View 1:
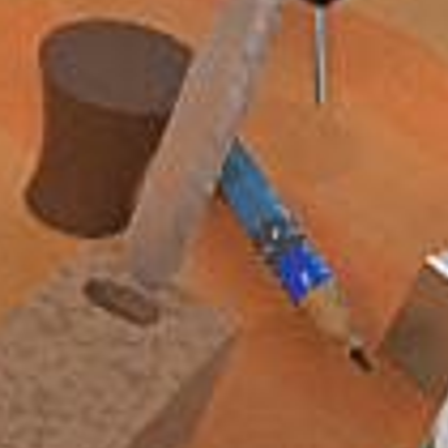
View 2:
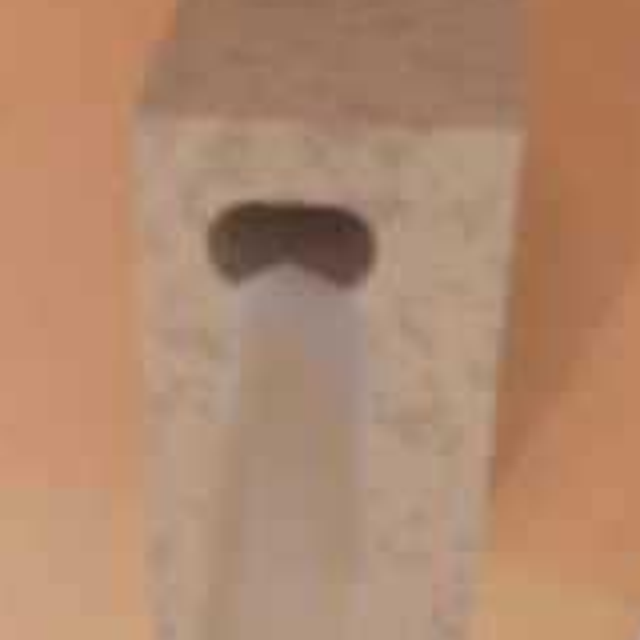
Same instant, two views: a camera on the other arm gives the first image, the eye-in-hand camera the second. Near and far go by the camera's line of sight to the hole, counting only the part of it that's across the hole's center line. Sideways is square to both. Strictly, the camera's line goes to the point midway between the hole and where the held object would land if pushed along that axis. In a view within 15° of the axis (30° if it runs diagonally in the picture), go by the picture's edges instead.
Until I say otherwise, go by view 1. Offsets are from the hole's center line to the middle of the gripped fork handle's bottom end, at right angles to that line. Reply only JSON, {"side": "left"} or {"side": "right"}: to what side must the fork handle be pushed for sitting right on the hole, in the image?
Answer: {"side": "left"}
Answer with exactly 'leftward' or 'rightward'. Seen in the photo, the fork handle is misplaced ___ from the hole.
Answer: rightward
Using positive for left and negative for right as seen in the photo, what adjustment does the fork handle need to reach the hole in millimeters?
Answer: +2 mm
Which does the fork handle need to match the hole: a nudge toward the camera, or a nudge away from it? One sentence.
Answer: It needs a nudge away from the camera.
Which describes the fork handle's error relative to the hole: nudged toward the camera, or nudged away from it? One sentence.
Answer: It's nudged toward the camera.
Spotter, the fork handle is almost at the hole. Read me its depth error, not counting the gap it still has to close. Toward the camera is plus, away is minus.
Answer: +1 mm
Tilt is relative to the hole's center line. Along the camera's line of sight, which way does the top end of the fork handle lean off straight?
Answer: Toward the camera
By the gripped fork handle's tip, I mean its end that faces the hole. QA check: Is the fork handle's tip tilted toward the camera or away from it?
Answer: The tip is tilted 4° away from the camera.
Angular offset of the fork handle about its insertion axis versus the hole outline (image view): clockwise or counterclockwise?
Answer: clockwise
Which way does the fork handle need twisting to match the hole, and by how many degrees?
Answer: Counterclockwise, 26°
